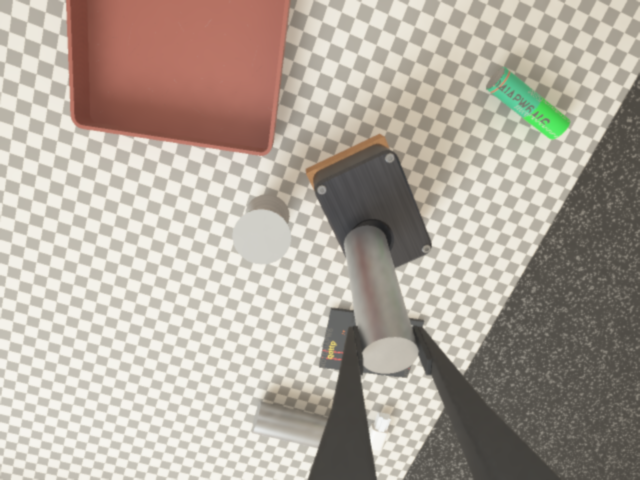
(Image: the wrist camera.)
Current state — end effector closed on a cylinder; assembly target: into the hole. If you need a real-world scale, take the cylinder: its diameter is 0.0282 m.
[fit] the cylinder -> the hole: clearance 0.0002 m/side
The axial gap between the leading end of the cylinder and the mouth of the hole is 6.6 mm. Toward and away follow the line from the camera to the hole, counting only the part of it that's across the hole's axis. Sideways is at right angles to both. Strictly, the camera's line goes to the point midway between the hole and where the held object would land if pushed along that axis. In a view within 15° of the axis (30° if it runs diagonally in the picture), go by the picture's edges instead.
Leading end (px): x=365, y=243
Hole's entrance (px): x=371, y=241
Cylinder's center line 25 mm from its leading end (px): x=370, y=267
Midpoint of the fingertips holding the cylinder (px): x=384, y=332
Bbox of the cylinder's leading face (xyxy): [344, 225, 386, 259]
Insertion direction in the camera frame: [-0.05, -0.34, 0.94]
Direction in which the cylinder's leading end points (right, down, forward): [-0.04, -0.60, 0.80]
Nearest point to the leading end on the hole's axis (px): x=372, y=244
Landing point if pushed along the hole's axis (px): x=363, y=239
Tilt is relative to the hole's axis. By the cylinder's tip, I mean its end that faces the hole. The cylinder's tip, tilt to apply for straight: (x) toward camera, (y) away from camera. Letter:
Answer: y
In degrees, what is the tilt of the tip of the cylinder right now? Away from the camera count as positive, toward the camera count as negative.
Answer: -15.6°
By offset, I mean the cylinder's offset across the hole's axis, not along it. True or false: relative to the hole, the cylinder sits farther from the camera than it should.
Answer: False
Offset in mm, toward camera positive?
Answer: 3.2 mm
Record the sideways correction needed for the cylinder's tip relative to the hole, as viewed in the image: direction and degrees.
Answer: Left, 7.3°
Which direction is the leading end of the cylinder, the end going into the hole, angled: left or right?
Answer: right
